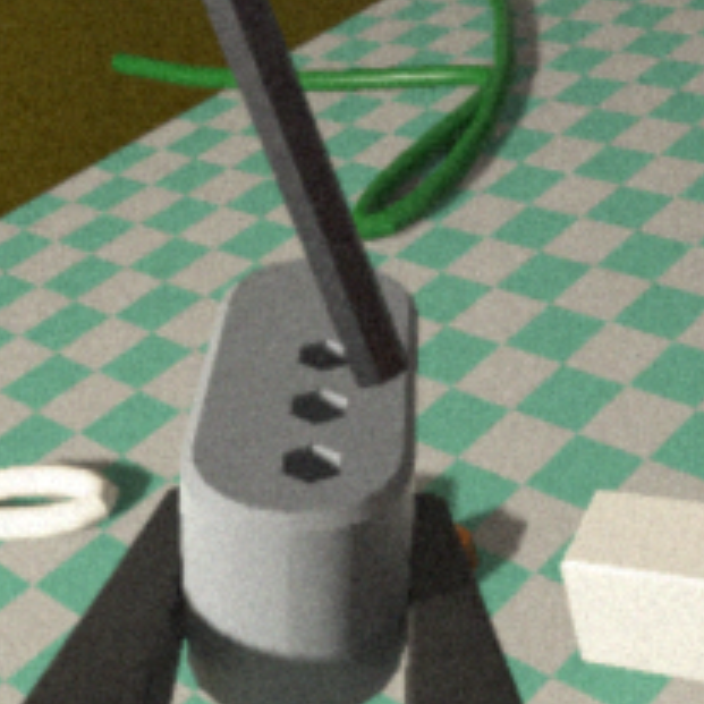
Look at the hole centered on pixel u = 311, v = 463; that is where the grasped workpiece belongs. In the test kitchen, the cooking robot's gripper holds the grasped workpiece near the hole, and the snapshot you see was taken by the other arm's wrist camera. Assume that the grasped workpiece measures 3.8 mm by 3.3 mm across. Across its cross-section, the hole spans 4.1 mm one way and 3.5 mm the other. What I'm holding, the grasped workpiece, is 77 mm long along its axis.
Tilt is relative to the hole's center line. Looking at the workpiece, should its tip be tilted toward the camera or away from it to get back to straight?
away
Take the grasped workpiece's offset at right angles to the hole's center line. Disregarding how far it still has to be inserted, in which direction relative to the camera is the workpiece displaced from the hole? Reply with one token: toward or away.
away
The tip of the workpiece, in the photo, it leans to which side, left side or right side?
right
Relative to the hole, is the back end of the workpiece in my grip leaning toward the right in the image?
No
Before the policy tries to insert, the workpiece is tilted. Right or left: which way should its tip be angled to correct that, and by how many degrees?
Left, 22 degrees
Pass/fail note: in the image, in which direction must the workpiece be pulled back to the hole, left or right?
Left
